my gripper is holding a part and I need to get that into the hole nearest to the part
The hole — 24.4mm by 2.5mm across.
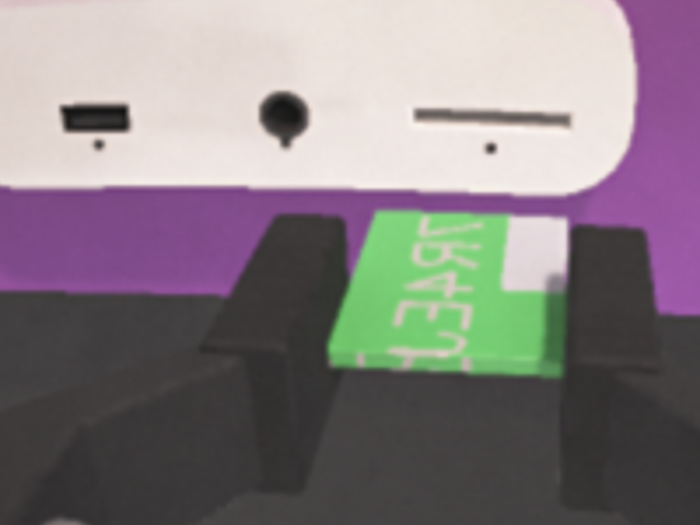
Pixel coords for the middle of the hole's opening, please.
[491, 119]
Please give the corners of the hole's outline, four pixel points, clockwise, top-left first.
[412, 109], [570, 115], [570, 130], [413, 124]
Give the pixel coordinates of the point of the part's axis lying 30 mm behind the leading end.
[446, 352]
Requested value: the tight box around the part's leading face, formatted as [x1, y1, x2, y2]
[377, 210, 567, 232]
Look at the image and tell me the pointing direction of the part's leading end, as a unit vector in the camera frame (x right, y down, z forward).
[0.03, -0.60, 0.80]
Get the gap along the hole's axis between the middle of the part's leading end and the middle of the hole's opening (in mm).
35.0 mm
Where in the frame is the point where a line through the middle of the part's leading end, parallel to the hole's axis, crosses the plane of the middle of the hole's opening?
[491, 120]
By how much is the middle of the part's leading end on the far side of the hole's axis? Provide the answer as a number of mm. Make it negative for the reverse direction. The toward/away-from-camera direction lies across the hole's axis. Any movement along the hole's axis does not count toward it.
0.2
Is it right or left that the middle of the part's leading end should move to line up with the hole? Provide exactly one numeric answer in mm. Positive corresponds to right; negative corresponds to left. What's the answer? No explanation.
0.0
